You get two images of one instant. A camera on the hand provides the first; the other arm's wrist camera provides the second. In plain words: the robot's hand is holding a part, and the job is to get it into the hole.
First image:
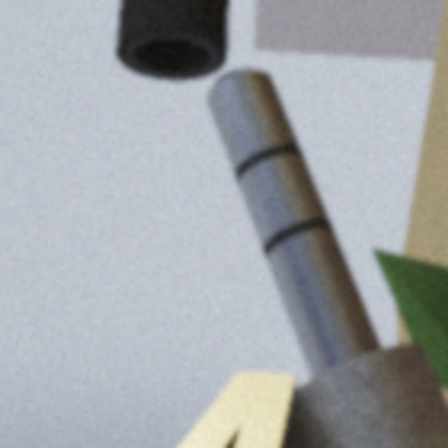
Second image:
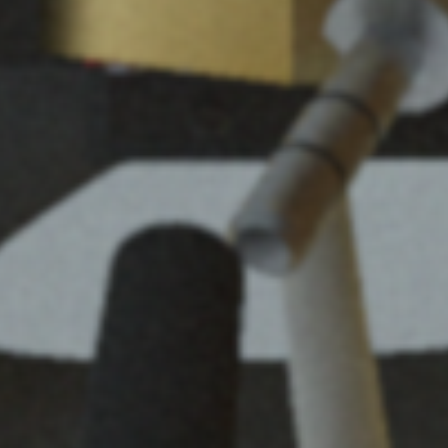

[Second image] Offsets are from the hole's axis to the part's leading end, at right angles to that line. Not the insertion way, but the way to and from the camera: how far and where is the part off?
1 mm too close to the camera

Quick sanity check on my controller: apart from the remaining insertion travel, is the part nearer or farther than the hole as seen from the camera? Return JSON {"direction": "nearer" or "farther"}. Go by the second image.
{"direction": "nearer"}

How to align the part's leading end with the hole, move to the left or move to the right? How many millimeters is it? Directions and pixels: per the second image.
left, 6 mm

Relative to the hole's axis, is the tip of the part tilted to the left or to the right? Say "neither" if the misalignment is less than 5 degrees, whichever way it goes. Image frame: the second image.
left

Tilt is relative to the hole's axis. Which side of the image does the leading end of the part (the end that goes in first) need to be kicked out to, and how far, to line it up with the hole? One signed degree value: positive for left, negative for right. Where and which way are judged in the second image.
-20°

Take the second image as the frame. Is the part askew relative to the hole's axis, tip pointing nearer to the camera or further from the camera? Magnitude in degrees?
further, 2 degrees

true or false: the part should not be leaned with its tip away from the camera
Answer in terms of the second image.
true
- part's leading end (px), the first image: (236, 81)
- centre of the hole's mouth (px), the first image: (172, 55)
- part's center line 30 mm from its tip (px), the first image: (353, 380)
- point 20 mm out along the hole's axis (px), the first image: (159, 260)
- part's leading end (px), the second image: (261, 250)
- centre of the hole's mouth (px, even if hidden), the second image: (177, 275)
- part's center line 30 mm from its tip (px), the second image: (392, 48)
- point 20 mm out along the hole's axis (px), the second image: (197, 120)
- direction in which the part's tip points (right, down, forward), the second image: [-0.37, 0.52, -0.77]
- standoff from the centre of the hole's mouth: 3 mm
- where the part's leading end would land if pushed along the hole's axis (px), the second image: (259, 275)
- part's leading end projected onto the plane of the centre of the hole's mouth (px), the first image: (237, 53)

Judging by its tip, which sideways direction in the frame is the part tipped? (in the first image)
Left

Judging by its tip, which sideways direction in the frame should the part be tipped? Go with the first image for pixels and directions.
Right

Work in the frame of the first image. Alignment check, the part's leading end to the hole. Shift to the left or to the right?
left

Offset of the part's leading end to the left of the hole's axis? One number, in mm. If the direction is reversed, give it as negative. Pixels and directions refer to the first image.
-6
